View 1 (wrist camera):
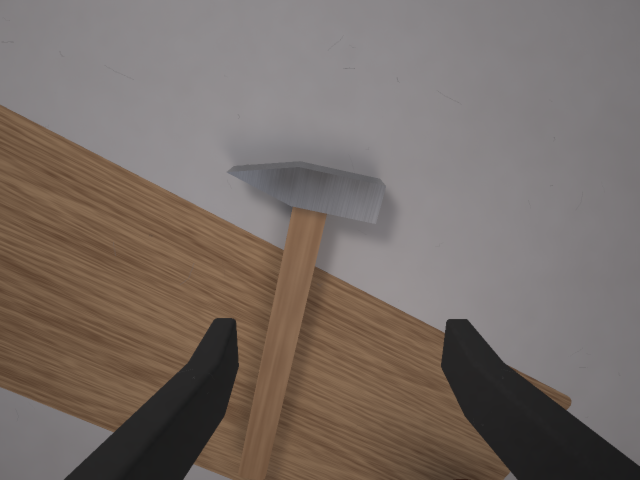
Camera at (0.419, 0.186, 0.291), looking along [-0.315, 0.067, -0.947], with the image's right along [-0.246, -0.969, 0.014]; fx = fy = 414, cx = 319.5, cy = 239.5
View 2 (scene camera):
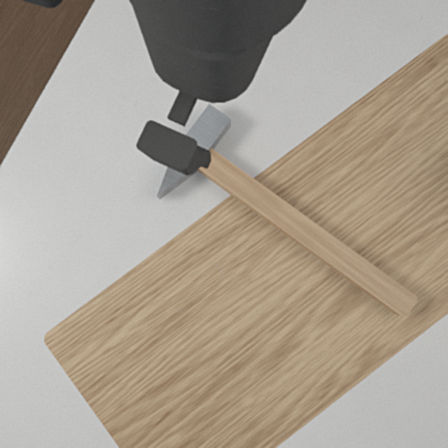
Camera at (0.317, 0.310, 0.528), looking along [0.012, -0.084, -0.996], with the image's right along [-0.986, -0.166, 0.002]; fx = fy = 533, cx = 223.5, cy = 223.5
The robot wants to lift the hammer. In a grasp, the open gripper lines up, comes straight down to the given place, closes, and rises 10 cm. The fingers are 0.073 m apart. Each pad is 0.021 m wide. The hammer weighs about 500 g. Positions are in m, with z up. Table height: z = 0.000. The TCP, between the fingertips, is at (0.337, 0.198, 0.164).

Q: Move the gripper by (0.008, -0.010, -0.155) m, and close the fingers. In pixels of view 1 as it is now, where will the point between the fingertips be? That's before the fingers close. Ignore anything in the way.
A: (338, 208)

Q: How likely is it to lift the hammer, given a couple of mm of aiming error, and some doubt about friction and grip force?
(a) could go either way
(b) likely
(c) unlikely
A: a

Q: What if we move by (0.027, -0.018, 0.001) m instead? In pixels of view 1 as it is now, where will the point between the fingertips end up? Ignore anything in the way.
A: (374, 264)

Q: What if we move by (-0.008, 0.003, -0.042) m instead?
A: (333, 308)

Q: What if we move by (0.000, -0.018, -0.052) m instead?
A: (371, 273)

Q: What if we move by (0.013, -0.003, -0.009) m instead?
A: (338, 299)
